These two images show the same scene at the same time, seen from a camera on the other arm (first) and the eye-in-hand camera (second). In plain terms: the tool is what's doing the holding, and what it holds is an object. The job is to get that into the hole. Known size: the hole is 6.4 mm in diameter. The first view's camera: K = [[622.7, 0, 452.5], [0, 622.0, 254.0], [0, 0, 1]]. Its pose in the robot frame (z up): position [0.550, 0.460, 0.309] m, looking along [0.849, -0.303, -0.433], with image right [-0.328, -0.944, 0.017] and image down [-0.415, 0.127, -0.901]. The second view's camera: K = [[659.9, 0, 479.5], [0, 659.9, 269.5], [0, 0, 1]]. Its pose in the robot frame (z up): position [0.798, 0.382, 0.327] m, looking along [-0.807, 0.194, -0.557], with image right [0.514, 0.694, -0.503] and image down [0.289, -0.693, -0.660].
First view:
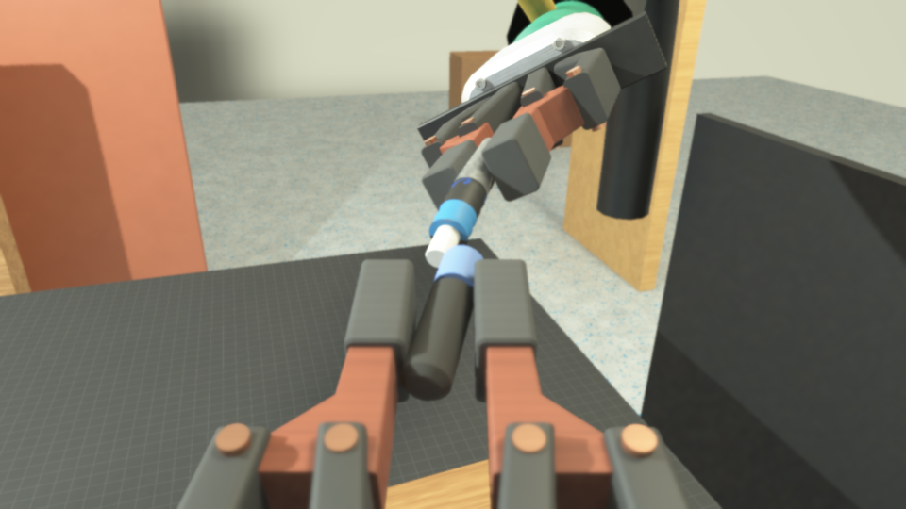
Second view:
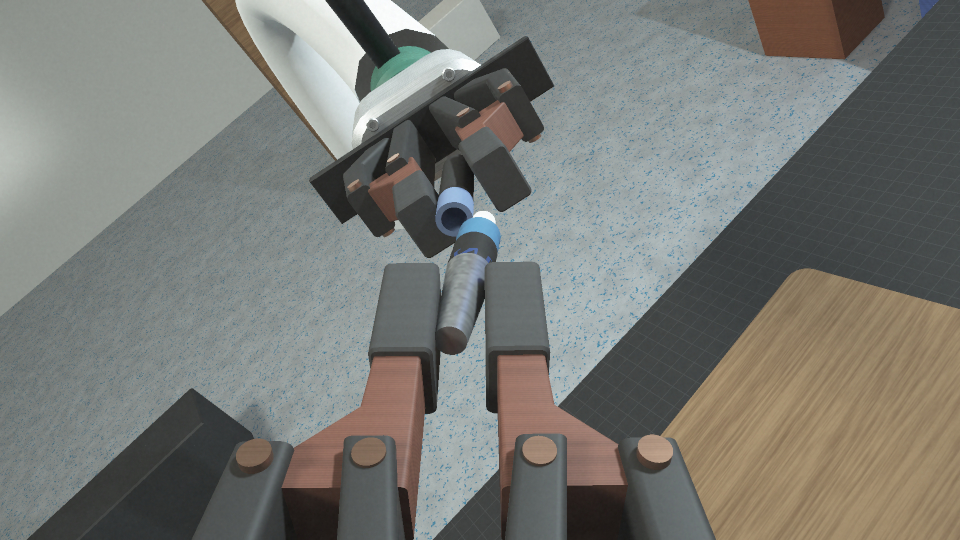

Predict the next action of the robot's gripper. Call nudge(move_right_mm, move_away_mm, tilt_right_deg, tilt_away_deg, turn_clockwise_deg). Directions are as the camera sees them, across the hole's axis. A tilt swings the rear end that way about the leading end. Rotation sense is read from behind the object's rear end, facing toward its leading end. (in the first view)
nudge(5.8, -4.4, -4, 6, 0)
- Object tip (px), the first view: [437, 258]
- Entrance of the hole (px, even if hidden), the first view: [463, 262]
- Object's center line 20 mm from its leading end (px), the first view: [461, 208]
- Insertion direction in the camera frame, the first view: [-0.20, 0.57, -0.80]
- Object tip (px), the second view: [483, 221]
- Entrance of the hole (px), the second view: [454, 219]
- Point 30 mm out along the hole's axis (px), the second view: [449, 280]
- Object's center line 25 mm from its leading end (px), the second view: [470, 269]
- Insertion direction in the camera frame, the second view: [0.00, -0.48, 0.88]
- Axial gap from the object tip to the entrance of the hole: 3.9 mm
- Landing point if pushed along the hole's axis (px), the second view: [483, 214]
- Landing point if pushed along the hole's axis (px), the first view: [433, 268]
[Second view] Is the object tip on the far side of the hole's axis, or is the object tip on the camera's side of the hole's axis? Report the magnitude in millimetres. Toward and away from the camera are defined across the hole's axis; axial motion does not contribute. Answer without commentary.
1.6 mm to the camera's side
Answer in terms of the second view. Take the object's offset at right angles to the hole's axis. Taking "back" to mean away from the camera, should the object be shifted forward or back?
back
